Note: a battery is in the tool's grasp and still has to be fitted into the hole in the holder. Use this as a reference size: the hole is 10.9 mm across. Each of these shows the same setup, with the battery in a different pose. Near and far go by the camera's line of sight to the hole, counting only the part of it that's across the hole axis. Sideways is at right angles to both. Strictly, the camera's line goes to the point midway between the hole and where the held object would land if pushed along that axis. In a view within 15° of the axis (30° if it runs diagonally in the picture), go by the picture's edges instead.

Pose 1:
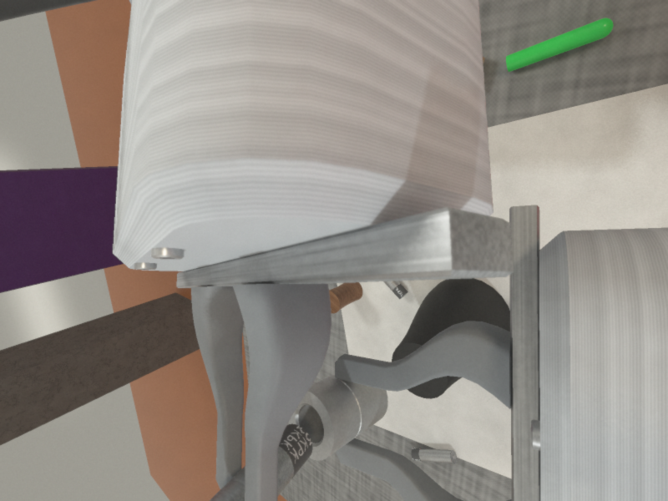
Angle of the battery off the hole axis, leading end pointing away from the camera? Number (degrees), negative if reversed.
+9
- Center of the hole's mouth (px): [309, 424]

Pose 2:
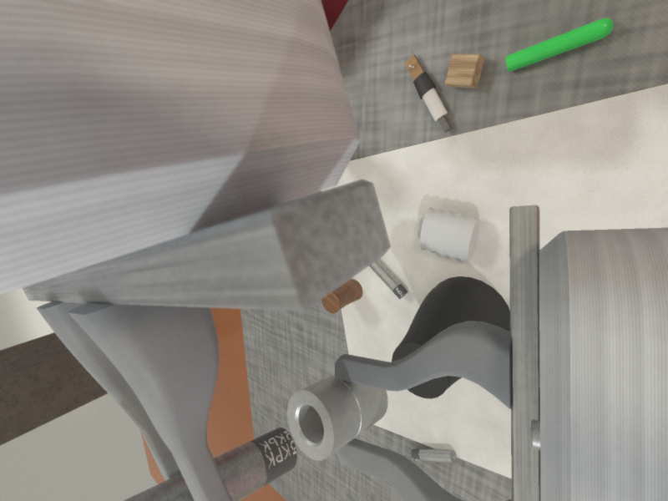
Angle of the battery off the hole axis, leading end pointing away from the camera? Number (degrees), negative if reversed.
-2
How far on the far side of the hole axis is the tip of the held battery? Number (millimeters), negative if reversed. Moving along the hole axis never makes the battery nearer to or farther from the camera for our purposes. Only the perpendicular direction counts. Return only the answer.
-1.1
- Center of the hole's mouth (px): [309, 424]

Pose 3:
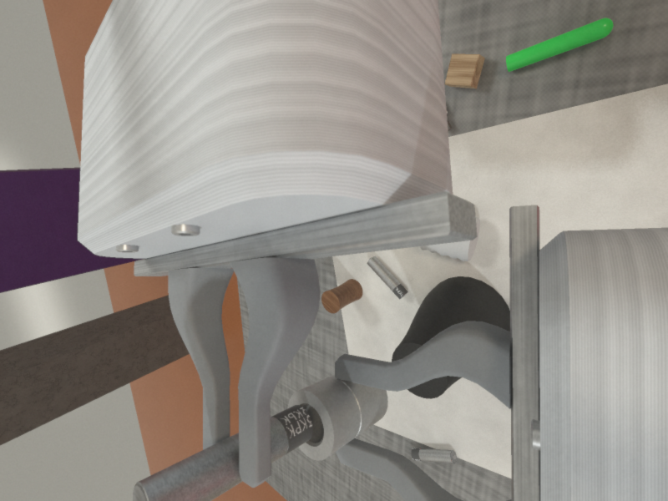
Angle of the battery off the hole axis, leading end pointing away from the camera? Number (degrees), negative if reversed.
0
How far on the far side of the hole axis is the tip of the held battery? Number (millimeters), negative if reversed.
+2.4
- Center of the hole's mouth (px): [309, 424]

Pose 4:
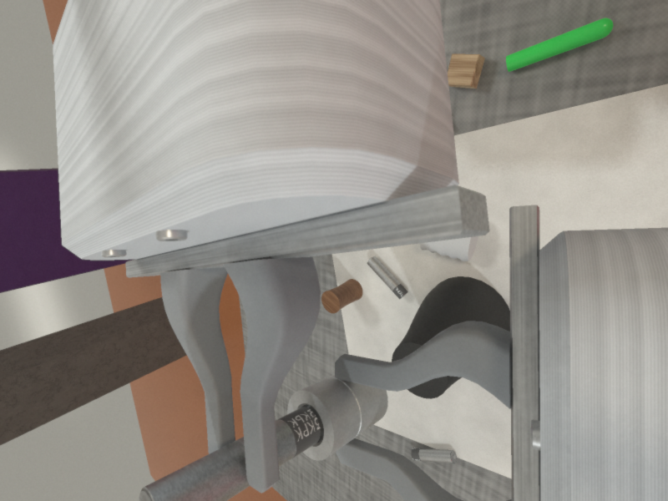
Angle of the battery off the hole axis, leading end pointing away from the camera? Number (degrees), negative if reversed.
0
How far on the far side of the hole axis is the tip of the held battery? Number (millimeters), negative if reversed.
0.0
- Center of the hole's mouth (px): [309, 424]

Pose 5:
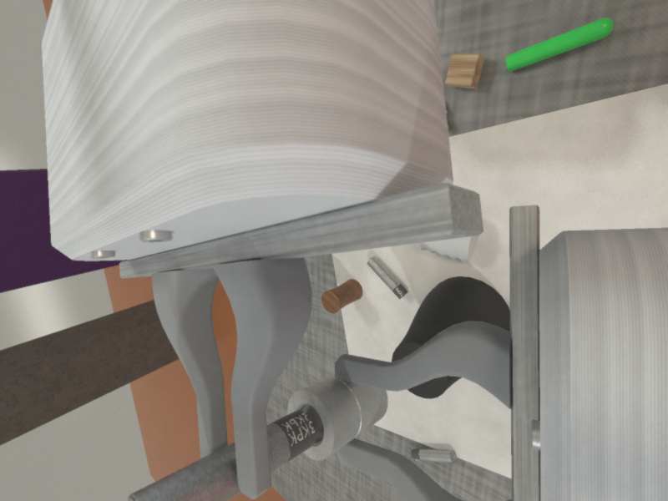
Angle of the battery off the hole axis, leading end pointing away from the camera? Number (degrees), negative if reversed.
0
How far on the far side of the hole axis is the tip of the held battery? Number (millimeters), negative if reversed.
-0.2
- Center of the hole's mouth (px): [309, 424]

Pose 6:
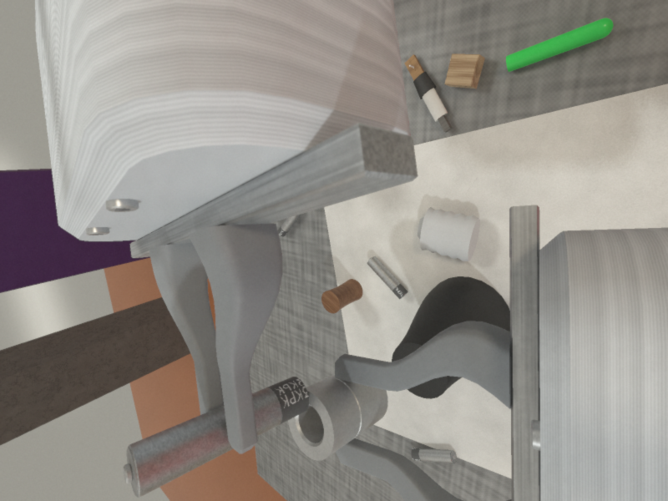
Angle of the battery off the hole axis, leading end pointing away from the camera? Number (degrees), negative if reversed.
-7
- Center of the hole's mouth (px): [309, 424]
